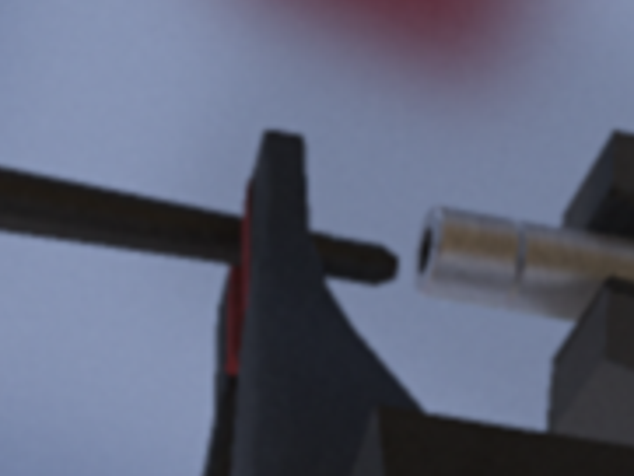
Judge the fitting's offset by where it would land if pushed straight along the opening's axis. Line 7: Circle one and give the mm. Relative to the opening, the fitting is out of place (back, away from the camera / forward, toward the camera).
Forward, toward the camera, 3 mm
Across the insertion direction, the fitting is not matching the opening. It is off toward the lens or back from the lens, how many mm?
Toward the lens, 3 mm.
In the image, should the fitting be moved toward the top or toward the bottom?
Top
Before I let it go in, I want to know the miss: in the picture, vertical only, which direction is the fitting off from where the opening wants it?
Down
